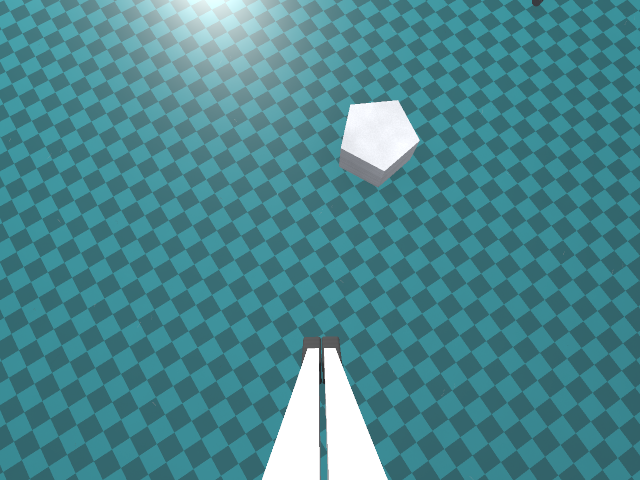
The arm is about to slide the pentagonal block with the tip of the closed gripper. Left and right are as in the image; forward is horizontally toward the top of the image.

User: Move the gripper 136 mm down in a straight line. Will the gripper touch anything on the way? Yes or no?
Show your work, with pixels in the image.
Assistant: Path of the gripper's tip: (321, 346) to (321, 339)
Height above the table: 164 mm to 28 mm
Nothing is in the way.
Answer: No
